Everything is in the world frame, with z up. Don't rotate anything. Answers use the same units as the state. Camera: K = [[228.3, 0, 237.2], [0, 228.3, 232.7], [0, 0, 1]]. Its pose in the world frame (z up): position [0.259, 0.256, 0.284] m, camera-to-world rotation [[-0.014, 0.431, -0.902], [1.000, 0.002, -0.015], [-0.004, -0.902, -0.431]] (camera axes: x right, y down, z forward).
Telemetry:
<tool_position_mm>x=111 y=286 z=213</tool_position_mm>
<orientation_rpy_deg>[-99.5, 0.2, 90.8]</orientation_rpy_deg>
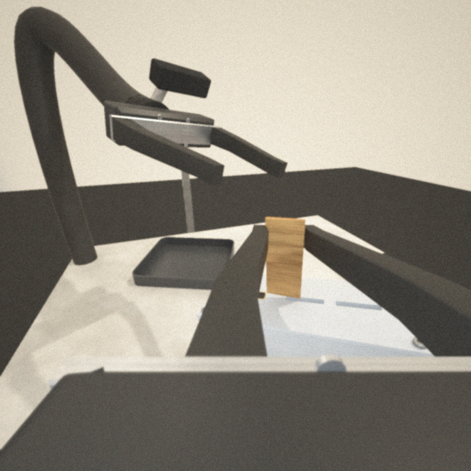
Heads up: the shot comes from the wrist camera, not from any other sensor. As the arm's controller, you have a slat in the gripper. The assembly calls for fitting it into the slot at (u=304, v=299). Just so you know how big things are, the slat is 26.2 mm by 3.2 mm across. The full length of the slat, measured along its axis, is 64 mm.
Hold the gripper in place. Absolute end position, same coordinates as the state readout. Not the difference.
x=111 y=286 z=213

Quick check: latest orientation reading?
[-99.5, 0.2, 90.8]

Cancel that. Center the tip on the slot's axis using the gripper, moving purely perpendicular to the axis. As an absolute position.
x=116 y=300 z=216
